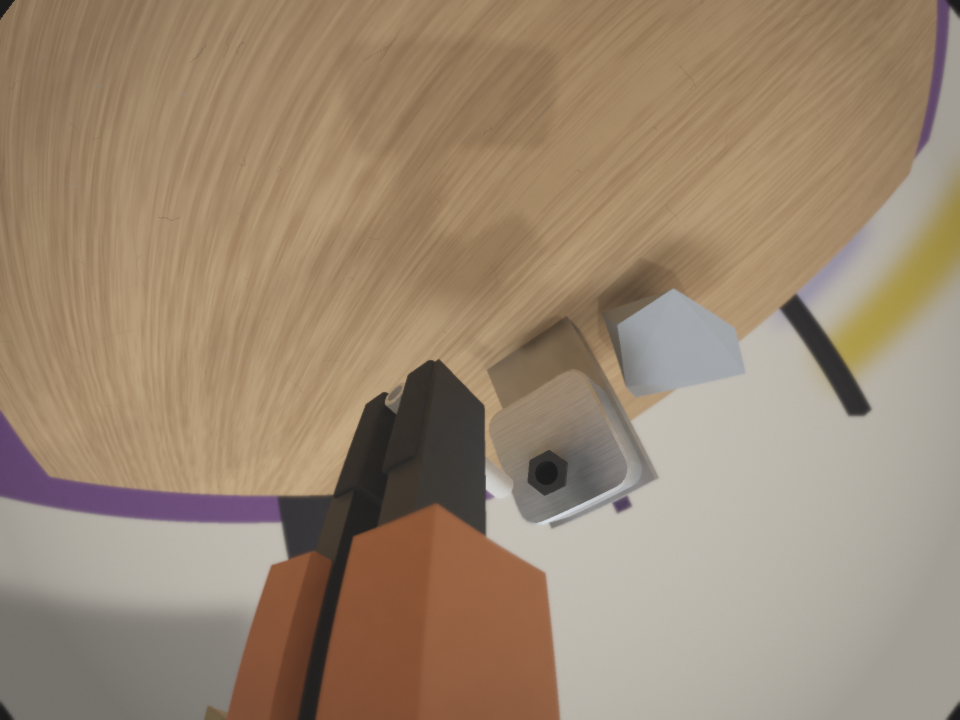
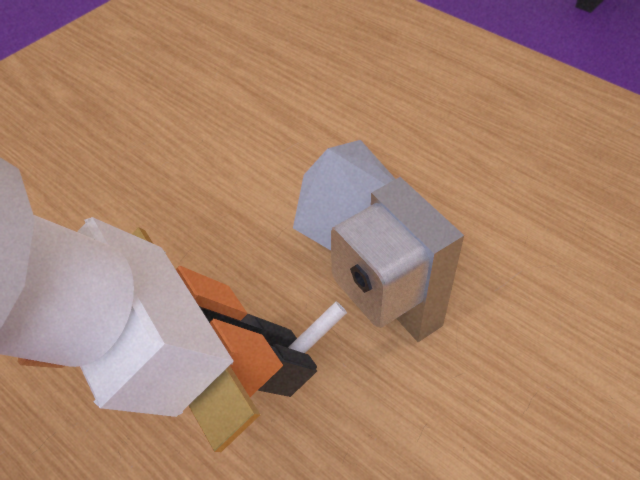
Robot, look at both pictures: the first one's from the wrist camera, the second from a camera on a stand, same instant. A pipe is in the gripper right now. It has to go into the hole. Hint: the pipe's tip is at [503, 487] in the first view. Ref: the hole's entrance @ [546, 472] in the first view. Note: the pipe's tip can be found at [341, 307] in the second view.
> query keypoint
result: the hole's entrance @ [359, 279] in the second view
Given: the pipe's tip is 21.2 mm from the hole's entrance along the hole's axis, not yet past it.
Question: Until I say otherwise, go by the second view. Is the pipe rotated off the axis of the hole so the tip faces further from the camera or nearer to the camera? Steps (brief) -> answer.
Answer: If it were straight, the pipe would be seen about 71° from end-on
It's seen about 101° from end-on
Its back end leans 101 - 71 = 30° further from the camera, so its tip points nearer to the camera
Answer: Nearer
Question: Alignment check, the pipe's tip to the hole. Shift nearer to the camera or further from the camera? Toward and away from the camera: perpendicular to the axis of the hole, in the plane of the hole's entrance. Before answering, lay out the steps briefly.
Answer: The second view: tip at [341, 307], hole at [359, 279]
The first view: tip at [503, 487], hole at [546, 472]
Let g be the gap along the axis, d the offset away from the second view's camera, and s the offset downward in the second view
s ≈ 8.3 mm
In the second view it looks 17.3 mm out along the axis: 0.93 g + 0.36 d = 17.3
In the first view it looks 6.3 mm across the axis (down is positive): -1.0 d - 0.03 s = 6.3
Solving: g = 21.1 mm, d = -6.5 mm
Answer: Further
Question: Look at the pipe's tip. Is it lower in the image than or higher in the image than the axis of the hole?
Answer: Lower
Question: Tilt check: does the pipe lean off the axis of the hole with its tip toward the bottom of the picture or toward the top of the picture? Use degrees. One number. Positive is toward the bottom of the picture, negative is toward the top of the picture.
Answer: -12
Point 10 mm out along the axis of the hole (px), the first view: [536, 472]
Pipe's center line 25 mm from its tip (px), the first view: [461, 452]
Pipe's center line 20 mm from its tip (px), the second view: [316, 330]
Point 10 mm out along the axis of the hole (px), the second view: [346, 287]
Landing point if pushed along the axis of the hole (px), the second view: [370, 289]
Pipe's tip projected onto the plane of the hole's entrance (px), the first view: [527, 486]
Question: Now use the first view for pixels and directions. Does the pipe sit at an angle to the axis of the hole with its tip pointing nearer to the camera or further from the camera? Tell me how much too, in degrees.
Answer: 12° nearer
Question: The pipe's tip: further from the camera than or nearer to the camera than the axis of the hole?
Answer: Further
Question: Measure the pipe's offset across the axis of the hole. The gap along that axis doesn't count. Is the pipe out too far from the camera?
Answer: Yes
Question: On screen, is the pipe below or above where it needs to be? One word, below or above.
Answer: below
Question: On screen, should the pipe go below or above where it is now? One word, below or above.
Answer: above
